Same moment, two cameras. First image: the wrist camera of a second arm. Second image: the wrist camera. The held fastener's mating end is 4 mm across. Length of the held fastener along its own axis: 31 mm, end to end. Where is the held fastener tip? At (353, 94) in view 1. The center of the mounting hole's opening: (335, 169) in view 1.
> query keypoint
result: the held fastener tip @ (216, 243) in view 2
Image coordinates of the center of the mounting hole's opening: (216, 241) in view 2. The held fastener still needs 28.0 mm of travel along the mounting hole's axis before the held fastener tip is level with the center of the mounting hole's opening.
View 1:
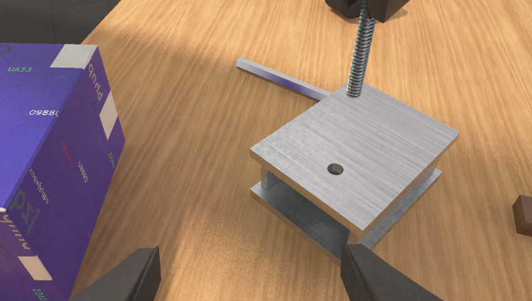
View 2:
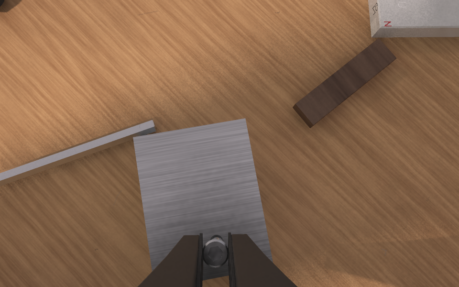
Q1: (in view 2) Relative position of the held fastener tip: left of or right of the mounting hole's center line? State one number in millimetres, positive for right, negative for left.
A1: 0.0

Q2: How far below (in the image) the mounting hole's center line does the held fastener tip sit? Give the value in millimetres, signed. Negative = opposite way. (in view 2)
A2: -1.2
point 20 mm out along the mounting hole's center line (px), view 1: (345, 119)
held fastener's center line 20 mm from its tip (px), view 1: (366, 24)
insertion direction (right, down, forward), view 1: [-0.02, 0.71, 0.70]
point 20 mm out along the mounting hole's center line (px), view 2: (216, 245)
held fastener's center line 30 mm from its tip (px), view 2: (215, 253)
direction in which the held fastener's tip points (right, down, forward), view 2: [-0.02, 0.17, 0.98]
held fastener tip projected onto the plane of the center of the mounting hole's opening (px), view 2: (216, 238)
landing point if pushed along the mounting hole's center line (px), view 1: (338, 167)

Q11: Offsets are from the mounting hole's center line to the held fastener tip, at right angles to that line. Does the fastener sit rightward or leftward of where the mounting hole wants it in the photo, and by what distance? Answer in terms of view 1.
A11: Rightward, 0.8 mm
